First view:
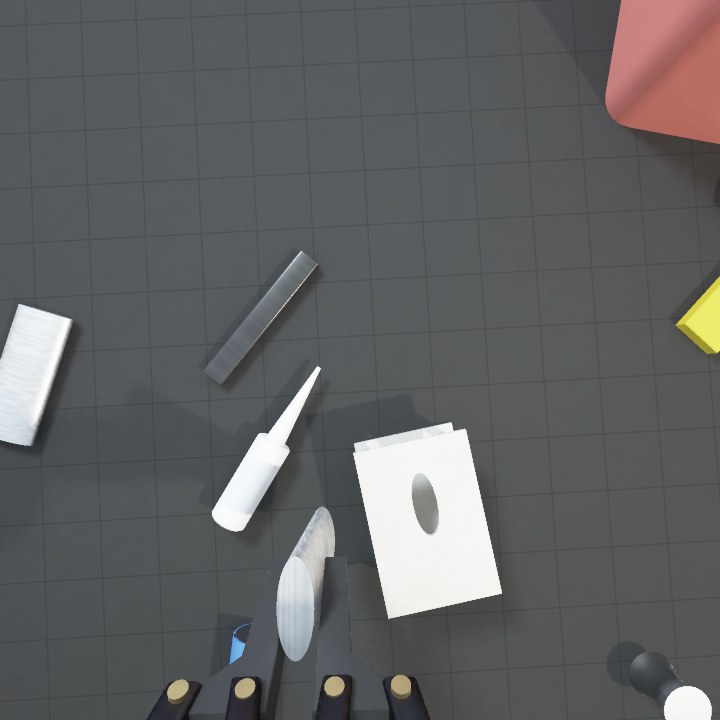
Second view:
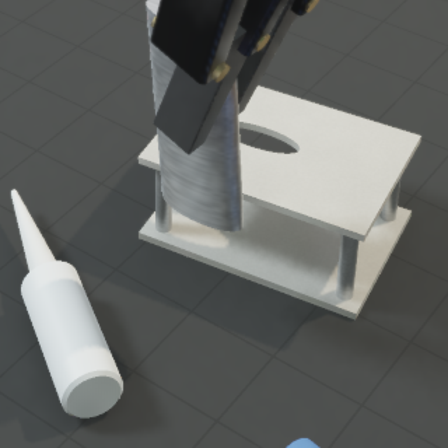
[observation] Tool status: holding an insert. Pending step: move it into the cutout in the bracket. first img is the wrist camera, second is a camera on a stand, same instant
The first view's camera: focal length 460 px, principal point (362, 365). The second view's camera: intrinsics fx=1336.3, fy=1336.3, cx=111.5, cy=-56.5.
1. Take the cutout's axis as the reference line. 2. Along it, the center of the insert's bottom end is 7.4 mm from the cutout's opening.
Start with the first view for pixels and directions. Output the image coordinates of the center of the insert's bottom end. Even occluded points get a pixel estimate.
(322, 540)

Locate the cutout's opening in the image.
(425, 504)

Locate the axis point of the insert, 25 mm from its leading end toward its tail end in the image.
(313, 561)

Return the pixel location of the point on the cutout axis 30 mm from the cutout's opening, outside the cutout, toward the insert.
(438, 527)

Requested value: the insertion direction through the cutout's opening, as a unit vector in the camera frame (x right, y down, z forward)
[-0.01, 0.03, 1.00]

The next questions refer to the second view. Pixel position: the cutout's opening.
(257, 136)

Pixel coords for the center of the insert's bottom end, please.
(202, 209)

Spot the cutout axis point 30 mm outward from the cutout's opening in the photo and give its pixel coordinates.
(261, 52)

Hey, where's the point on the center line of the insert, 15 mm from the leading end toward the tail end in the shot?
(199, 165)

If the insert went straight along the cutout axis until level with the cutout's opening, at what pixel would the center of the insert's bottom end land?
(201, 230)

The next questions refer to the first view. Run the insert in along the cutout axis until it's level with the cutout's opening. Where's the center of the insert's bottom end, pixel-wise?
(323, 534)

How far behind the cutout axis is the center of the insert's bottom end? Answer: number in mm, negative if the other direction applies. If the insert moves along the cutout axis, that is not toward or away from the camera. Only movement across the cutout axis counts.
6.9

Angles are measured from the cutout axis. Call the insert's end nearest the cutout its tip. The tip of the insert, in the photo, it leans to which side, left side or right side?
right

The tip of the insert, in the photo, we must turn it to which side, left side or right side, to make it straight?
left

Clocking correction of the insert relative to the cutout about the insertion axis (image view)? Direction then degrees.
CCW 11 deg

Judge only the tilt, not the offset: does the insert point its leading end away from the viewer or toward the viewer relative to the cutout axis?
Away

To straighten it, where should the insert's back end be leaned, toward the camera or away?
It should be leaned away from the camera.

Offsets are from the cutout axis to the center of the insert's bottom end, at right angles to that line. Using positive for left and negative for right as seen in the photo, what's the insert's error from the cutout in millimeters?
+42.7 mm

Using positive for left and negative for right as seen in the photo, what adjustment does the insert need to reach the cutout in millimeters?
-42.7 mm
